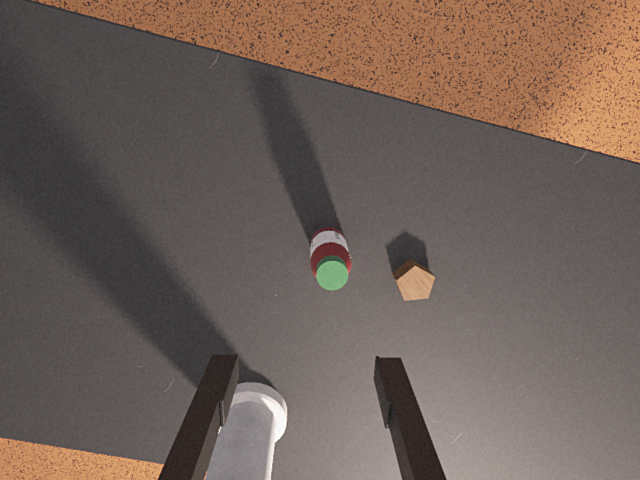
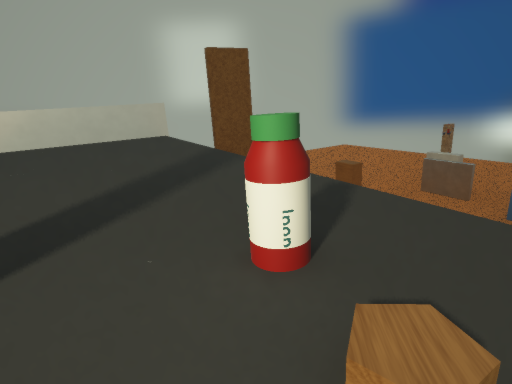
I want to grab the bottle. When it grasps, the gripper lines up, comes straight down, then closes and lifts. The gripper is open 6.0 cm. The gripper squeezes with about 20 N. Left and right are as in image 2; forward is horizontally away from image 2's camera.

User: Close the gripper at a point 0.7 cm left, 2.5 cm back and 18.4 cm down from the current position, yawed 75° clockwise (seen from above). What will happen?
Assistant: It's held firmly, and lifts cleanly.
